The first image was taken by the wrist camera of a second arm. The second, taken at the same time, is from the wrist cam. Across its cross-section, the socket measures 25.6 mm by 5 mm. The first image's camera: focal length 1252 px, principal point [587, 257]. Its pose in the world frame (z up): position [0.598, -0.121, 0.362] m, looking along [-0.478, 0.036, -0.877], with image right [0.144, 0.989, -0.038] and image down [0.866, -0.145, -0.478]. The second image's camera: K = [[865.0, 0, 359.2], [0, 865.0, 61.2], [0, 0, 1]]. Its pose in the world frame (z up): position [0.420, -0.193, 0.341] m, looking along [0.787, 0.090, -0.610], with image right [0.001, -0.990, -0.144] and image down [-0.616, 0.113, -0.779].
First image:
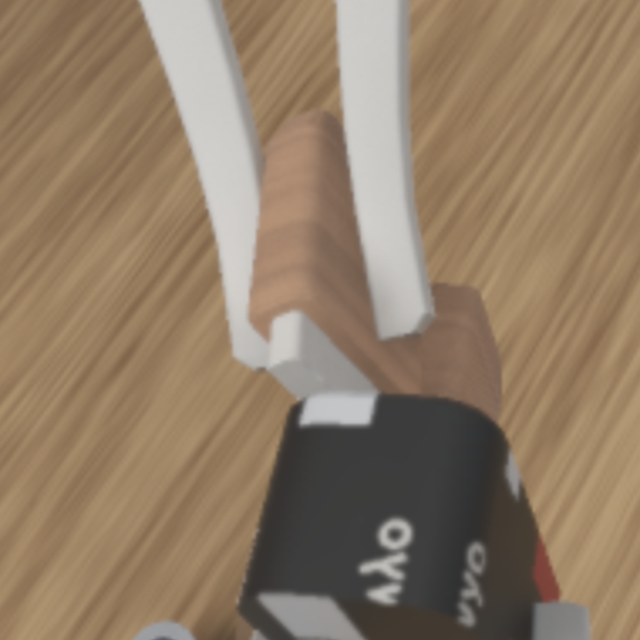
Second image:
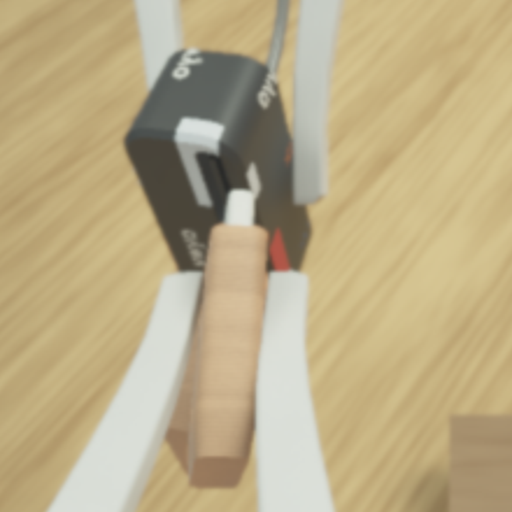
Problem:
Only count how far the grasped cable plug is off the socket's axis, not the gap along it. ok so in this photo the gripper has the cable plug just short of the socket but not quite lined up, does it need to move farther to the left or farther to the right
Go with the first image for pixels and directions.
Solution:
farther to the right

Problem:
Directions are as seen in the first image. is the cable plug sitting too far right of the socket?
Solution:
no

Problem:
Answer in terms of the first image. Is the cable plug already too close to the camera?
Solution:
No

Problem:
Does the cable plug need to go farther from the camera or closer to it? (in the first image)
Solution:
Closer to the camera, by 2.8 mm.

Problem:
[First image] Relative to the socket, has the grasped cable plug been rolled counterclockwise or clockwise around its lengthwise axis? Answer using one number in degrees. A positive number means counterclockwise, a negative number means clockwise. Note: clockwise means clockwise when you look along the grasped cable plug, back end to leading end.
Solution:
-18

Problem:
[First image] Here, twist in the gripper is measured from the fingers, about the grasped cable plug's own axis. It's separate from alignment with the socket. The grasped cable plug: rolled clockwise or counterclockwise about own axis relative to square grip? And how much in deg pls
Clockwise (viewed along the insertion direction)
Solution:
clockwise, 11 degrees

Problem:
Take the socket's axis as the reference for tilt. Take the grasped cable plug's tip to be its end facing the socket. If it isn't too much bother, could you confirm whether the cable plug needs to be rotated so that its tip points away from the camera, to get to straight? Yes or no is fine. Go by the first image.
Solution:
Yes

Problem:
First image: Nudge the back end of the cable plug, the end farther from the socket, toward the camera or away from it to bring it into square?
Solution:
Toward the camera
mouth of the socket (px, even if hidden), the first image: [363, 449]
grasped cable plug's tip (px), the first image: [336, 416]
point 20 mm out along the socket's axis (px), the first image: [394, 309]
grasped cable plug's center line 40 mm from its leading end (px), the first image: [345, 201]
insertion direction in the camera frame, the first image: [-0.11, 0.83, -0.55]
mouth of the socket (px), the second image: [221, 194]
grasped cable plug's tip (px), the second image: [236, 220]
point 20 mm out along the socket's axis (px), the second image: [184, 279]
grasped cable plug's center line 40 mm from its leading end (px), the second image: [220, 434]
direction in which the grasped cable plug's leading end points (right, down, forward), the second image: [-0.01, -0.81, 0.59]
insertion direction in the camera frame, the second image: [0.23, -0.69, 0.69]
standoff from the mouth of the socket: 4.7 mm
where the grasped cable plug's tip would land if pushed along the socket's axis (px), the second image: [244, 201]
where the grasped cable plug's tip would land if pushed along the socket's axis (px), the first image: [328, 451]

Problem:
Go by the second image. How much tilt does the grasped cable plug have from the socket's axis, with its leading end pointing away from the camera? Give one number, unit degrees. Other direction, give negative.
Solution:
-4

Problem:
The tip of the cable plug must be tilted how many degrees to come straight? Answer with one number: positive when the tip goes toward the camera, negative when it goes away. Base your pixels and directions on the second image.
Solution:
-4°

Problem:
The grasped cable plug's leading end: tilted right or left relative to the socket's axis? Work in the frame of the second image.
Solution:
left
